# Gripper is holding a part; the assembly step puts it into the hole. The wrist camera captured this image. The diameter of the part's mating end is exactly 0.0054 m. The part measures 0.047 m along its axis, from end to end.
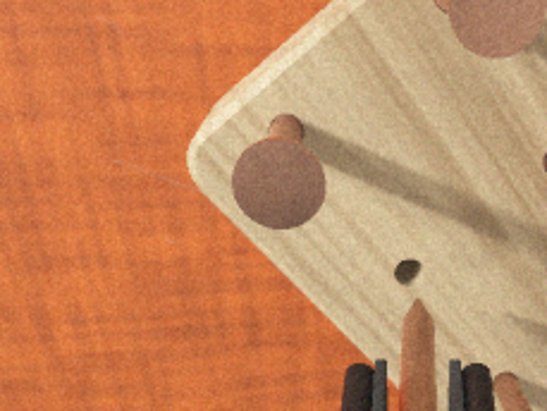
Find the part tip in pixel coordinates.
(417, 299)
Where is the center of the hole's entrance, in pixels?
(409, 272)
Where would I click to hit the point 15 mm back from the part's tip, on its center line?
(417, 347)
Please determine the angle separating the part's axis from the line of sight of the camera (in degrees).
30
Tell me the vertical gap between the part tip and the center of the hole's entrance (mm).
11.4
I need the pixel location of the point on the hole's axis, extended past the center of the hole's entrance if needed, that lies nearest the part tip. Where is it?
(417, 299)
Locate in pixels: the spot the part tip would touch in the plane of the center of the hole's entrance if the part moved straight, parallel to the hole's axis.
(409, 273)
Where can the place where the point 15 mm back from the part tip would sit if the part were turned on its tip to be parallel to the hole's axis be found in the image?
(431, 342)
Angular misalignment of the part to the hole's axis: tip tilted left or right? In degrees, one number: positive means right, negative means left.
9
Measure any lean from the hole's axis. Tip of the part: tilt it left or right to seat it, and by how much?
Left by 9°
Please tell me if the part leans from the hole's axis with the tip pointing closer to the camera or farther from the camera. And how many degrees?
1° closer
